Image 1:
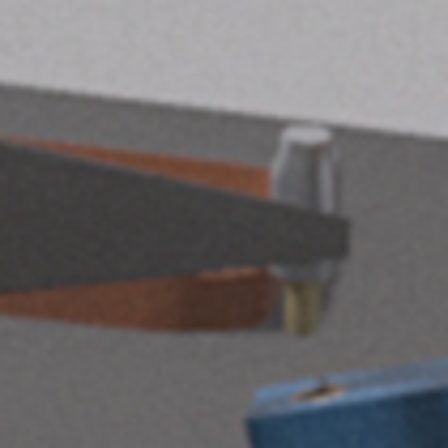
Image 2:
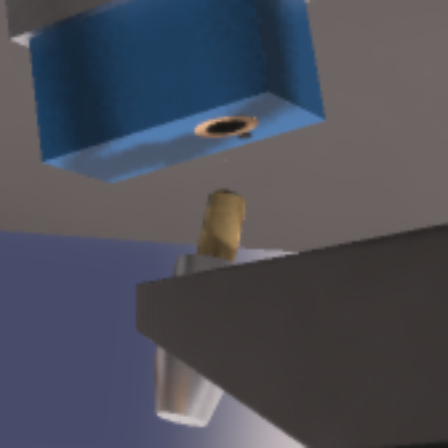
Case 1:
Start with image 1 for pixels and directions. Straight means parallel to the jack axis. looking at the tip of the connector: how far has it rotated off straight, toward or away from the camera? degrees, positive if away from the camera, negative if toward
+15.5°
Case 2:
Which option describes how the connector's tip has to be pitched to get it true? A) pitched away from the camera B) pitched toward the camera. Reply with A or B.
B
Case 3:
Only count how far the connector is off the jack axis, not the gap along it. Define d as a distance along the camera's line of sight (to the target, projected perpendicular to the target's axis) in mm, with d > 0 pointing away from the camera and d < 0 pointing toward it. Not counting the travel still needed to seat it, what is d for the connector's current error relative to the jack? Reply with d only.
-2.8
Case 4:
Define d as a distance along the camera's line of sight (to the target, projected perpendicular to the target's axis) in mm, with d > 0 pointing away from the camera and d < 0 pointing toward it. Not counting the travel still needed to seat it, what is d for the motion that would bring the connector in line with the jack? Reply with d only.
2.8
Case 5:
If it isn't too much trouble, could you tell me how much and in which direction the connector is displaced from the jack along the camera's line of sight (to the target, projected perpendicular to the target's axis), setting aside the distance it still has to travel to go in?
2.8 mm toward the camera
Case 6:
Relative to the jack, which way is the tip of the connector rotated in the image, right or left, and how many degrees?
Left, 12.0 degrees
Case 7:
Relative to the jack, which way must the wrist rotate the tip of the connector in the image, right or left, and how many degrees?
Right, 12.0 degrees
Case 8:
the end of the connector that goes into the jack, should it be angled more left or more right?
right
